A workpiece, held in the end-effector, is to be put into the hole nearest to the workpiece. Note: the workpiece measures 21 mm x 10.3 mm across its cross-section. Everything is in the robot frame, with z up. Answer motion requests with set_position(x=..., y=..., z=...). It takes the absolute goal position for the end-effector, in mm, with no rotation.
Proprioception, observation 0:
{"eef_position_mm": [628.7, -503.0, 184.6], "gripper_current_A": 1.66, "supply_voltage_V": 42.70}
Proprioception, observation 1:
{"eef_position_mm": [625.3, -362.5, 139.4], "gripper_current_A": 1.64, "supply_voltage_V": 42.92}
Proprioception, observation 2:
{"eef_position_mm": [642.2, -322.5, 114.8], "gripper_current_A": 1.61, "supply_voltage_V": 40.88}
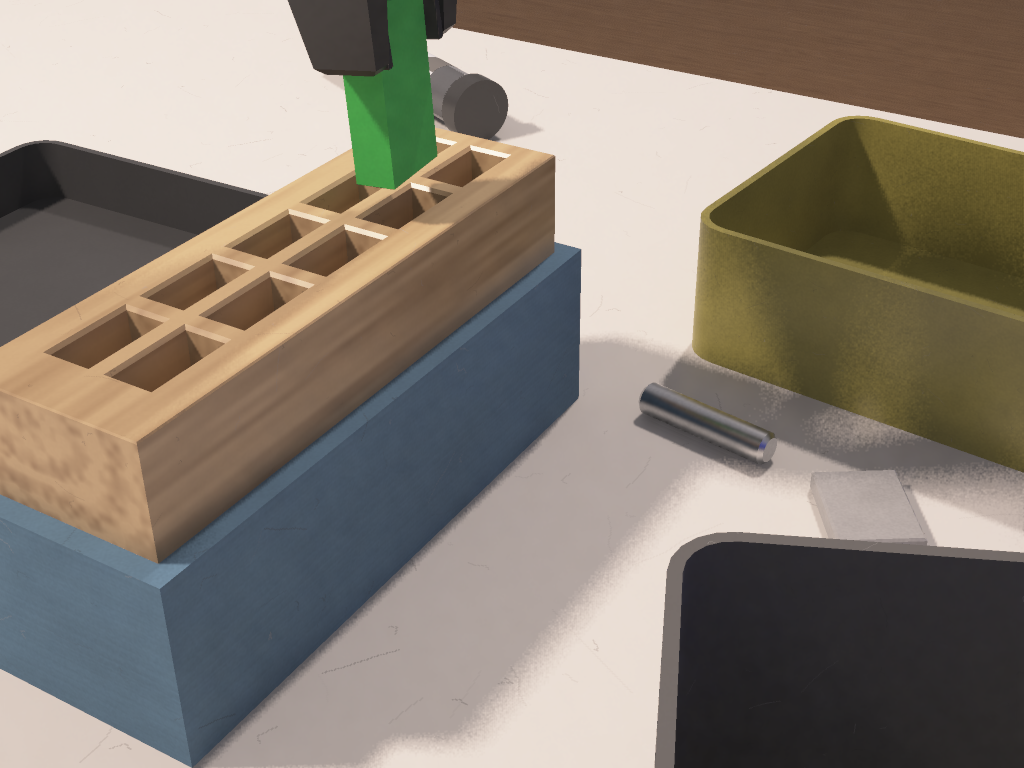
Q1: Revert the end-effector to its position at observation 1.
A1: set_position(x=625.3, y=-362.5, z=139.4)
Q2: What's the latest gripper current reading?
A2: 1.61 A
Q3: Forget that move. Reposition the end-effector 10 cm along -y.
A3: set_position(x=642.2, y=-422.5, z=114.8)
